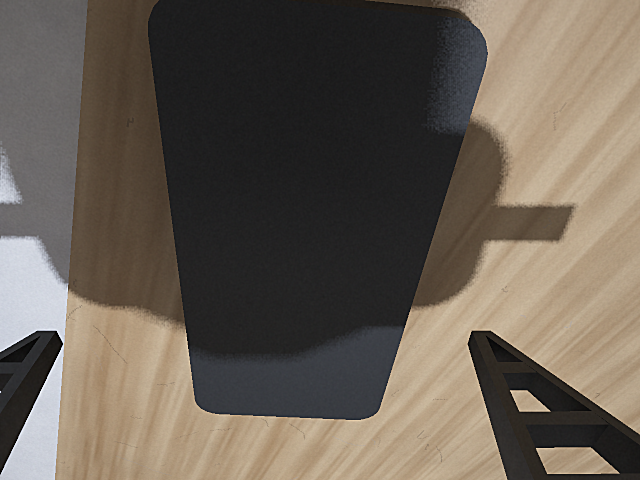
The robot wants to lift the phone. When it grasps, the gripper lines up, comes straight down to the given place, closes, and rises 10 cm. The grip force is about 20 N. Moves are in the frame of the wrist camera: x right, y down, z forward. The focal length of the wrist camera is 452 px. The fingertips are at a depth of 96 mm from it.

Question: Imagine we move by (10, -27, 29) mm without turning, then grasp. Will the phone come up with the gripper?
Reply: Yes.

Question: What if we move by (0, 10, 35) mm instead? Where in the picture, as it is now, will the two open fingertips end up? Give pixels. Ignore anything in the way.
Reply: (129, 346) and (430, 346)

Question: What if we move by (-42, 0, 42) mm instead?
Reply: (0, 307) and (286, 307)

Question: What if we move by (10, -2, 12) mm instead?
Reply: (130, 319) and (493, 319)

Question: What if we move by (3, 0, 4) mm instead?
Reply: (86, 333) and (478, 333)
